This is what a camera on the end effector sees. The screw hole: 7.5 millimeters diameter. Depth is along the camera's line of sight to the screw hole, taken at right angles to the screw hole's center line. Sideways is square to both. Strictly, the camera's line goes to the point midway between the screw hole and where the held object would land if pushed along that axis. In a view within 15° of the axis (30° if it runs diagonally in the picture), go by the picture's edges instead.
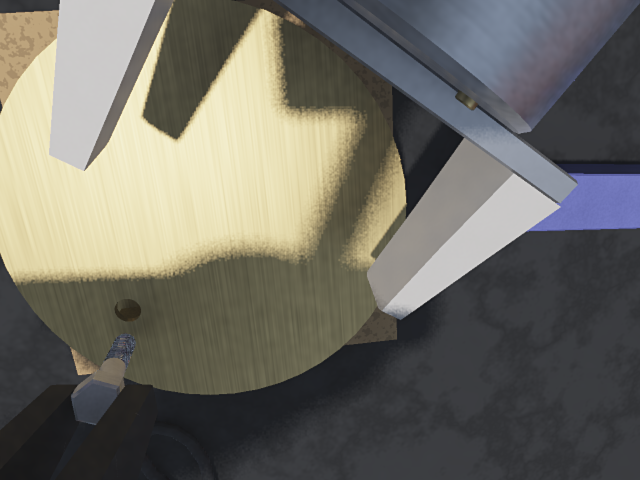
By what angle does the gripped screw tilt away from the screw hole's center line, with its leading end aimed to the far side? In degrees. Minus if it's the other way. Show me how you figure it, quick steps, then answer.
If it were straight, the gripped screw would be seen about 34° from end-on
It's seen about 19° from end-on
Its rear end leans 34 - 19 = 15° to the near side, so its leading end points to the far side
So: 15
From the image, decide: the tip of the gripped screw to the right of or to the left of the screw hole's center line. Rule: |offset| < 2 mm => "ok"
Right
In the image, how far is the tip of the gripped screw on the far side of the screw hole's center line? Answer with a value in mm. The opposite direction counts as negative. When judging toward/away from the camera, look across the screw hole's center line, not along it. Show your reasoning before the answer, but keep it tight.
Leading end at [125, 342], screw hole at [127, 310]
Gap along the axis ≈ 4.3 mm
Pushed straight in, it lands at [129, 335]
Its miss has a component of 21.7 px to the far side
Scale that way ≈ 3.02 px/mm
Offset = 21.7 / 3.02 = 7.2 mm
So: 7.2
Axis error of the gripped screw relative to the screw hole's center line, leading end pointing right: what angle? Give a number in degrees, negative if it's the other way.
-2
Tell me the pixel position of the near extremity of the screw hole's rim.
[134, 300]
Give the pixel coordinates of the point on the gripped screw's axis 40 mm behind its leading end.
[97, 403]
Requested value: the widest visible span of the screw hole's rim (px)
27 px
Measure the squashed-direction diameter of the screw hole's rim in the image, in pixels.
23 px
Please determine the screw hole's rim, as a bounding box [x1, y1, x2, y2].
[114, 298, 141, 321]
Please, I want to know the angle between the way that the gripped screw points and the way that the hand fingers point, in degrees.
23°
